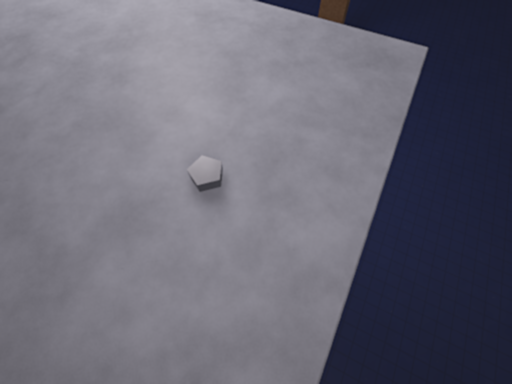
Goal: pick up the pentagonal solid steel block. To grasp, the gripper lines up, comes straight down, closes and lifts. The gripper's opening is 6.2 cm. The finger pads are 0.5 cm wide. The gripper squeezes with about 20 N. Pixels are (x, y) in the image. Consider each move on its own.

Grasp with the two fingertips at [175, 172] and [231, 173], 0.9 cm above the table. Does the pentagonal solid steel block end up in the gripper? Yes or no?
Yes

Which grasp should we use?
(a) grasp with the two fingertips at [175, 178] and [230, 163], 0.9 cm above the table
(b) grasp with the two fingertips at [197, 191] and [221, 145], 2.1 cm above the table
(a)

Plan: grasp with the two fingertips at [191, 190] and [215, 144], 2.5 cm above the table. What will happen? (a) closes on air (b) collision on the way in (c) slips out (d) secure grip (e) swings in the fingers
a

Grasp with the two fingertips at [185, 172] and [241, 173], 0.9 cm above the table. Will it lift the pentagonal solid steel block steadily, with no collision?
Yes.

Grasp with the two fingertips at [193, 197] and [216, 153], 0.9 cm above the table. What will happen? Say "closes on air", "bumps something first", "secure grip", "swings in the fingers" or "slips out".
secure grip

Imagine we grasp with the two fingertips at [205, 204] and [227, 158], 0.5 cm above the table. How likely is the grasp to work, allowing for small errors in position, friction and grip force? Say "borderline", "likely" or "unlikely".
borderline
